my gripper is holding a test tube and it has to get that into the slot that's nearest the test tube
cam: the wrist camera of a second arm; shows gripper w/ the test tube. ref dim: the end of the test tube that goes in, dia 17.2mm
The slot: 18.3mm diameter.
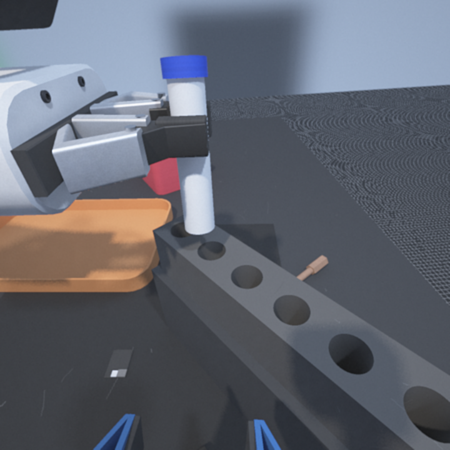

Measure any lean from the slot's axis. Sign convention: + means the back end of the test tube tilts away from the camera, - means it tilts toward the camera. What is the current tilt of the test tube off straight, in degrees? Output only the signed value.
+9
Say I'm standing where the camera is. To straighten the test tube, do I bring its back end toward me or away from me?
Toward
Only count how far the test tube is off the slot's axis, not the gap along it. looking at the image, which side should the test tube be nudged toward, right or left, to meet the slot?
right
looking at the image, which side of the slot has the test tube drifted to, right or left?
left
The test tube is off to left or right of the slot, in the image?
Left
